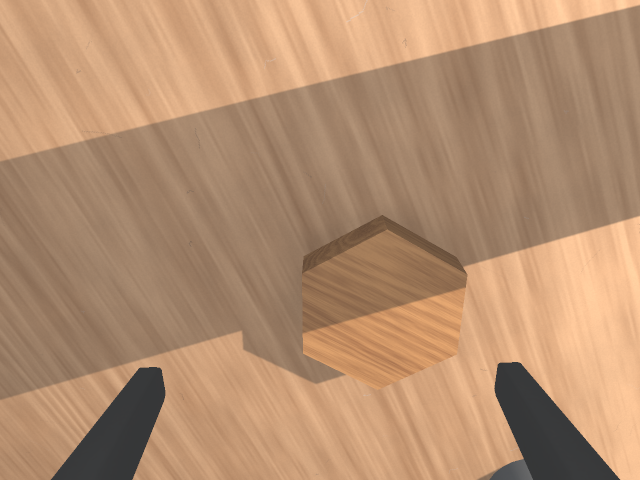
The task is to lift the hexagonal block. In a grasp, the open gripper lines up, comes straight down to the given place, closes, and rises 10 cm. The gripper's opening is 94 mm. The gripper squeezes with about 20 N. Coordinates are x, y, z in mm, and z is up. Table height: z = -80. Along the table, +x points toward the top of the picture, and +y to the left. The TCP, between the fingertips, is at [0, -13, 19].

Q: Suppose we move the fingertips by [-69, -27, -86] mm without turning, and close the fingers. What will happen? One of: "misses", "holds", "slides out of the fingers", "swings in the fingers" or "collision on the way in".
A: slides out of the fingers

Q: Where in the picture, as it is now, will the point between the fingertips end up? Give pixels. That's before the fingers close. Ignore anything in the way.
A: [379, 381]

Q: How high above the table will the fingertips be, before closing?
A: 13 mm
